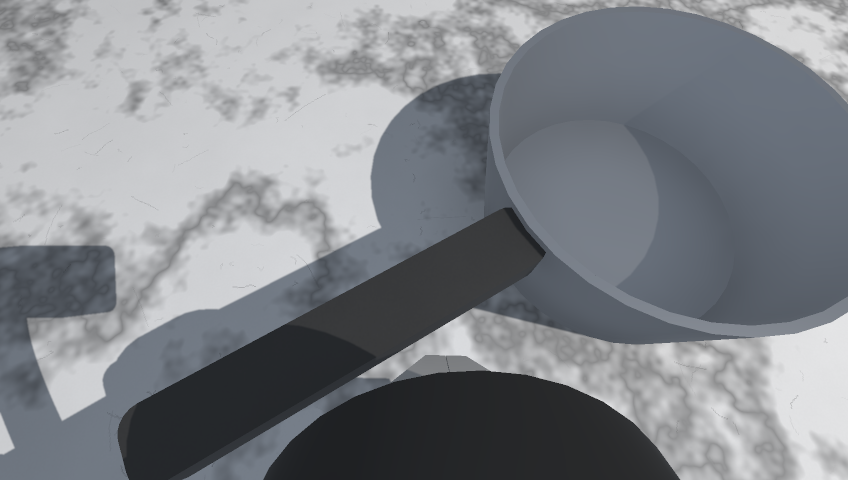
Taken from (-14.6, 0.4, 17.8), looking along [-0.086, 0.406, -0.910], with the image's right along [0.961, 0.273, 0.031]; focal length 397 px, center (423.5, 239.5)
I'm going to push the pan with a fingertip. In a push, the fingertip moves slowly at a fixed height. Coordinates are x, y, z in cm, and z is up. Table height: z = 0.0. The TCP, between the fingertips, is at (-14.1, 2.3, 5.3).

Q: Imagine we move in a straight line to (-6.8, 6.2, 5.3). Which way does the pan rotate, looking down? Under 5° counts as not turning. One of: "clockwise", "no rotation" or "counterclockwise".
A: counterclockwise
